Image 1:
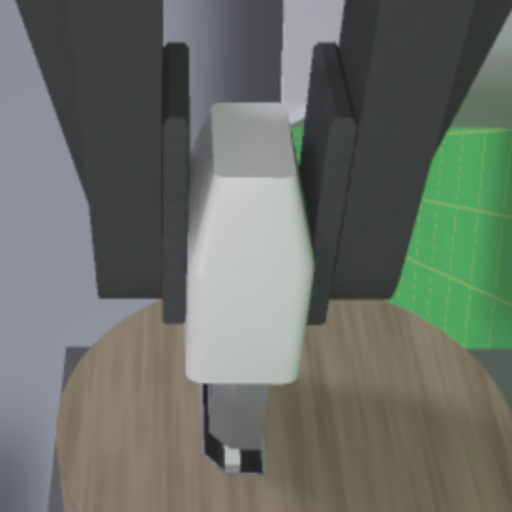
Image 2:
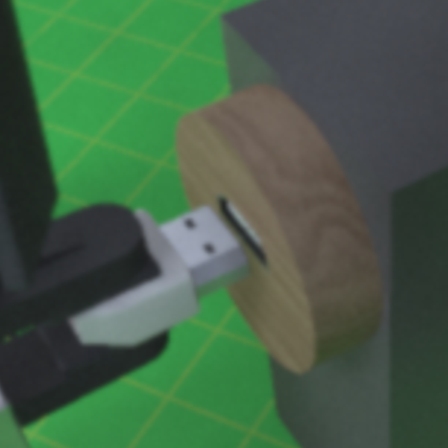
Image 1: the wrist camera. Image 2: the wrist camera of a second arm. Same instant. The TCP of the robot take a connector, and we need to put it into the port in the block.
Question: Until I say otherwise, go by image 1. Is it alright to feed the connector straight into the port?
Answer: Yes. It's lined up and straight, so guide it straight in.
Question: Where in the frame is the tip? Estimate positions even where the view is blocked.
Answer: [232, 395]
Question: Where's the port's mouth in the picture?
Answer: [230, 414]
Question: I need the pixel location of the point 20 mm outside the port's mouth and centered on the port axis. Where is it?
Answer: [244, 239]
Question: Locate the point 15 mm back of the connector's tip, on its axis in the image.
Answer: [242, 264]
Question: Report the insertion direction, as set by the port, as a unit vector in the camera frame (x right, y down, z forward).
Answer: [0.01, 0.67, 0.75]
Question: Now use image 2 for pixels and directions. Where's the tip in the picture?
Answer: [226, 235]
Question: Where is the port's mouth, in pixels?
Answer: [241, 228]
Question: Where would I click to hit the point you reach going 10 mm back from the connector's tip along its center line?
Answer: [166, 262]
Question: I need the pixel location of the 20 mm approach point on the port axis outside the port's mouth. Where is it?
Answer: [120, 283]
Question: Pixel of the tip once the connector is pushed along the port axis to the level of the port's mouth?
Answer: [241, 228]
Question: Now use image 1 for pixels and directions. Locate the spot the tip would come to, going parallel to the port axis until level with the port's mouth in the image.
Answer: [230, 414]
